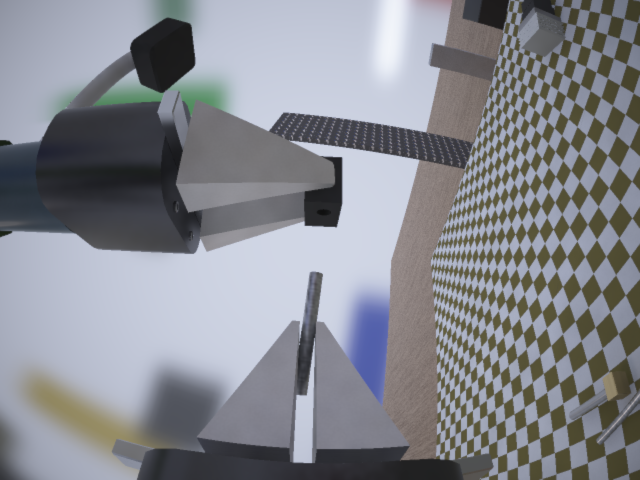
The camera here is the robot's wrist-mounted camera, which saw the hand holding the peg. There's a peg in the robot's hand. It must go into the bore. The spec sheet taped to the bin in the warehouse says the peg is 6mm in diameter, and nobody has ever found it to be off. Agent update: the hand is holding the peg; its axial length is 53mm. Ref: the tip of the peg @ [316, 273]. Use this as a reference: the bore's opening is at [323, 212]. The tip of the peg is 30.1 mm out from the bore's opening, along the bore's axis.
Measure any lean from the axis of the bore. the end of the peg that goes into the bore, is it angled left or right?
right

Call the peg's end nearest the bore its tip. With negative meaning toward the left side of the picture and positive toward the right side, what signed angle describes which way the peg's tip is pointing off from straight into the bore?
+5°

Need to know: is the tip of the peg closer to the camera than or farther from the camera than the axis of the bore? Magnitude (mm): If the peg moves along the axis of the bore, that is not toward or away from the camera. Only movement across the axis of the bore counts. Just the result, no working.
closer, 1 mm

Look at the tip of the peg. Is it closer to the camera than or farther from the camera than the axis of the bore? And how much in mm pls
closer, 1 mm

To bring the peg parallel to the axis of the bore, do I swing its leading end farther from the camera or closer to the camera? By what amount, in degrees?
closer, 1°

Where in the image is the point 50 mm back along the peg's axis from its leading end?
[300, 388]

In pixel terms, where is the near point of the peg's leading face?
[316, 271]

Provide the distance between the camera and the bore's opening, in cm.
15.3 cm

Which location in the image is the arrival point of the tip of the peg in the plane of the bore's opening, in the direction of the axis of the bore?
[318, 211]

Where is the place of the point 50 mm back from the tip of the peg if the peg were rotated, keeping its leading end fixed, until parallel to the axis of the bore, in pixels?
[312, 389]

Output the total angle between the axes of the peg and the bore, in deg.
6°
